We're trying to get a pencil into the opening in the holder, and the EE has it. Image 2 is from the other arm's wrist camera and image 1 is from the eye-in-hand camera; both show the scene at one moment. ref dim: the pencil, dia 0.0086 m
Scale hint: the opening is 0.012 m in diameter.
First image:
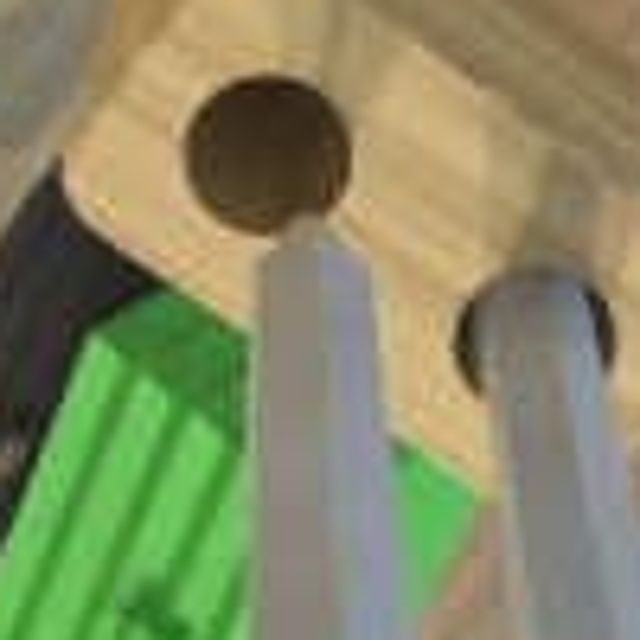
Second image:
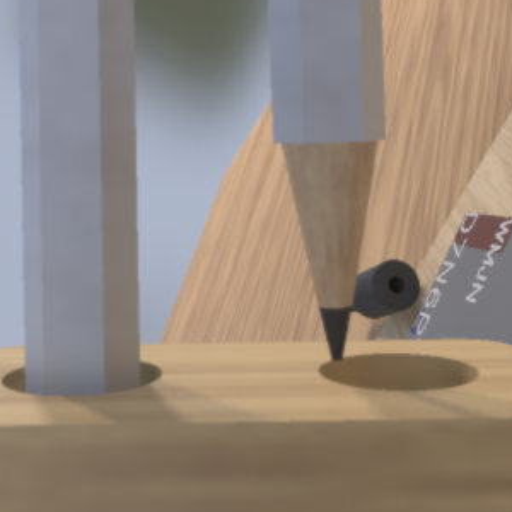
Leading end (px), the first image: (305, 212)
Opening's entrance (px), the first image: (268, 156)
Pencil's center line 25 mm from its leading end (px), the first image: (311, 340)
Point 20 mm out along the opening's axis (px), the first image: (260, 251)
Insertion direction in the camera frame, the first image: [-0.03, -0.35, 0.94]
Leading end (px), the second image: (337, 359)
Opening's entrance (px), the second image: (398, 370)
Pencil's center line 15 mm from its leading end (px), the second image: (330, 164)
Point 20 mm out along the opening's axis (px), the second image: (394, 104)
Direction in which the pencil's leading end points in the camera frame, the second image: [0.04, 1.00, 0.03]
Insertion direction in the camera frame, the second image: [0.02, 1.00, 0.01]
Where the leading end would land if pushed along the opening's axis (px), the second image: (337, 366)
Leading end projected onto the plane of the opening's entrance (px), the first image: (305, 209)

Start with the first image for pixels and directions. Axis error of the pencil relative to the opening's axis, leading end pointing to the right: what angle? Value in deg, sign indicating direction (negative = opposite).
-2

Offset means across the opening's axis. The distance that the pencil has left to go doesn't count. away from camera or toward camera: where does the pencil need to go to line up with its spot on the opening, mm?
toward camera, 3.7 mm
